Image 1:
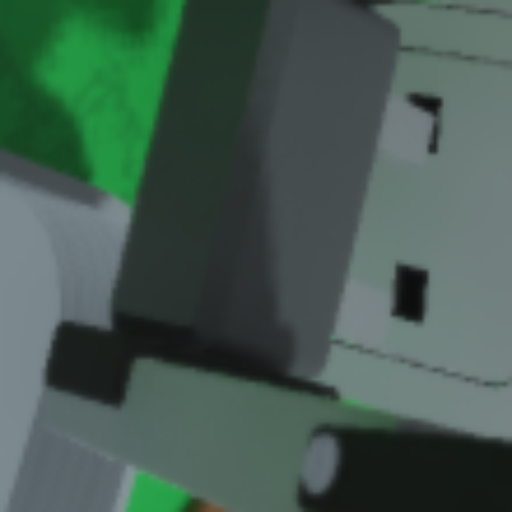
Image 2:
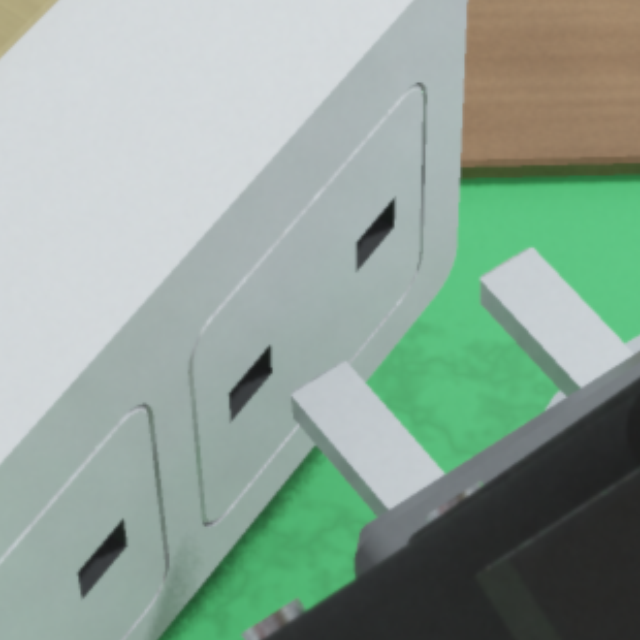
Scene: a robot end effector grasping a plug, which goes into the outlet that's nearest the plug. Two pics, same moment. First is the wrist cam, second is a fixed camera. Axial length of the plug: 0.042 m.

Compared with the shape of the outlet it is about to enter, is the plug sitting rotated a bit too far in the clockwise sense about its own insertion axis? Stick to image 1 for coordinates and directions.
No
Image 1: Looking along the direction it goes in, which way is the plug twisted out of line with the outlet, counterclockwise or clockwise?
It's twisted 3° counterclockwise out of line.
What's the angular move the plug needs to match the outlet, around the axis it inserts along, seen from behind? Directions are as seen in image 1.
3 degrees clockwise
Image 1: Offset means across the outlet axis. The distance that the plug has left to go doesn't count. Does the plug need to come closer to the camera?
No.
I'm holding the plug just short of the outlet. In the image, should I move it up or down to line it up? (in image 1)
up
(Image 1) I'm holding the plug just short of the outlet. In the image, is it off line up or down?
down
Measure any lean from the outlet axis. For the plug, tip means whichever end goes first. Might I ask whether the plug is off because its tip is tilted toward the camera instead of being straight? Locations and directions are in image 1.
No
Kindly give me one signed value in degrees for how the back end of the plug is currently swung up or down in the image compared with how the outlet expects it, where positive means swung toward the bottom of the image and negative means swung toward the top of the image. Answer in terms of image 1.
-20°
